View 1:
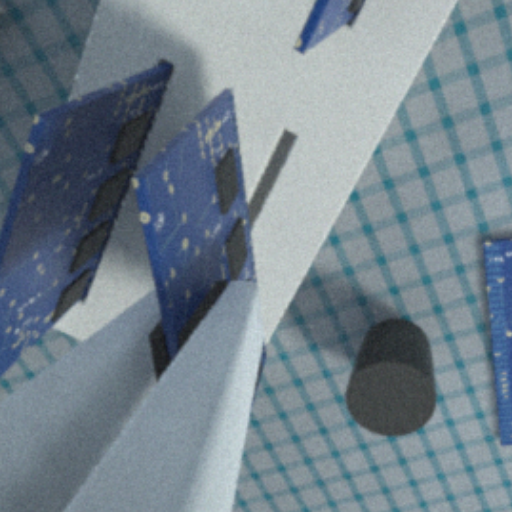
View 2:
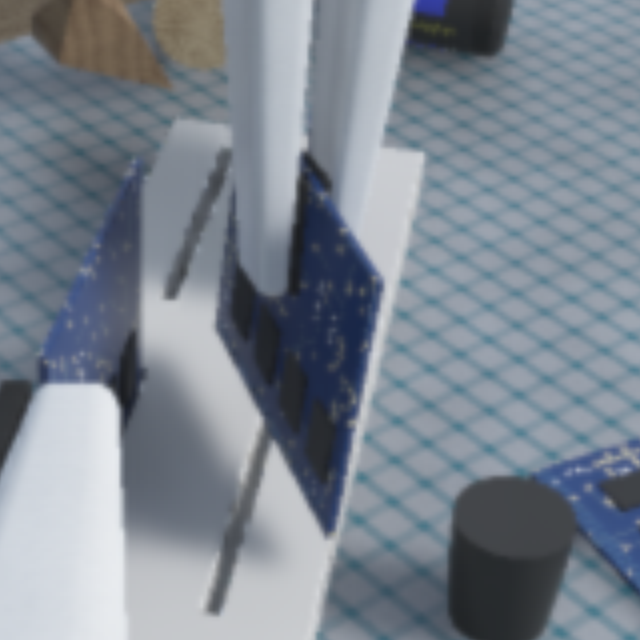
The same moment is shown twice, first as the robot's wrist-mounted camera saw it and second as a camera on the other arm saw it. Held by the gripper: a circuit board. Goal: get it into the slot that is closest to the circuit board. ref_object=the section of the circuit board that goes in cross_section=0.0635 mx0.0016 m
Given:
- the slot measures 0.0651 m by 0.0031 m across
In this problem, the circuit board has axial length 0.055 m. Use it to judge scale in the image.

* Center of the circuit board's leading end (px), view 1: (247, 236)
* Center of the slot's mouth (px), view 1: (231, 251)
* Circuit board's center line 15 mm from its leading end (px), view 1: (234, 266)
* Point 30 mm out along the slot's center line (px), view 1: (189, 311)
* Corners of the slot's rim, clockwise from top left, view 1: (283, 128), (296, 136), (188, 353), (177, 348)
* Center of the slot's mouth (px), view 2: (246, 492)
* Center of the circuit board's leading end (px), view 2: (270, 427)
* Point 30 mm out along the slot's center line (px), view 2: (253, 363)
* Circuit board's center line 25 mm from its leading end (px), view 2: (287, 319)
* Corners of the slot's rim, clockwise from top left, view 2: (270, 387), (285, 390), (219, 613), (201, 610)
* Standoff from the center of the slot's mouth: 8 mm
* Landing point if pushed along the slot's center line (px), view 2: (268, 461)
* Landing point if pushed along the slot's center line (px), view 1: (257, 222)

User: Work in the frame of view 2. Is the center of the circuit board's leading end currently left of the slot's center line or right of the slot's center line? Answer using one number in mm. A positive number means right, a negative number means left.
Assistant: +4

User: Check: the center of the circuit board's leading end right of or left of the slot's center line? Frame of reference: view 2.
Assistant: Right

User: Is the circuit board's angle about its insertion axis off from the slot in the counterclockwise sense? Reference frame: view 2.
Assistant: Yes.

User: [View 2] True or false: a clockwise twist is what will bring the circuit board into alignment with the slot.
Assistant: True

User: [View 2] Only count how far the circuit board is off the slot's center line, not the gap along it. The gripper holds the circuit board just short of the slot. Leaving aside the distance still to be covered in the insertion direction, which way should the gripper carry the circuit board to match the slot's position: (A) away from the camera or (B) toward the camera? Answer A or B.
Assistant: B

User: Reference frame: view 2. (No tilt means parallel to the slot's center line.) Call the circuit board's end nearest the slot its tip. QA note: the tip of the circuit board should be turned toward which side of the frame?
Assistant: Right

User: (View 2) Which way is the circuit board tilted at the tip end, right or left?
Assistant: Left

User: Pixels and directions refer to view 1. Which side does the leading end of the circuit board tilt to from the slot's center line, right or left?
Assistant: Left

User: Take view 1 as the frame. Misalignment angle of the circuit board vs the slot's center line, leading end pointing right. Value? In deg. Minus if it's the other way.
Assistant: -4.1
